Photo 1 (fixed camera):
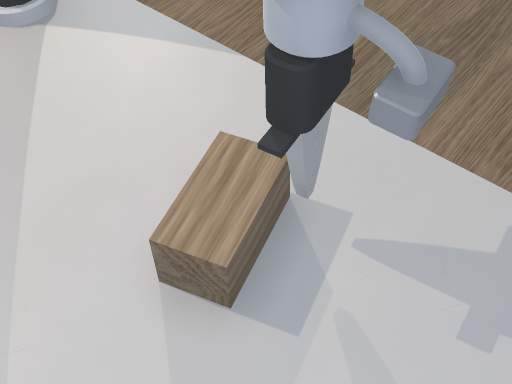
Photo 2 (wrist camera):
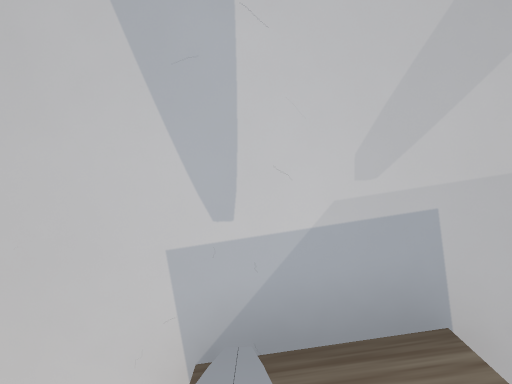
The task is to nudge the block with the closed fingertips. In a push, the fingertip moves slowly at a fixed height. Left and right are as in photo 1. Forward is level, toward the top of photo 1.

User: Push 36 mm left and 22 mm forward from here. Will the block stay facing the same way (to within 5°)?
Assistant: No.
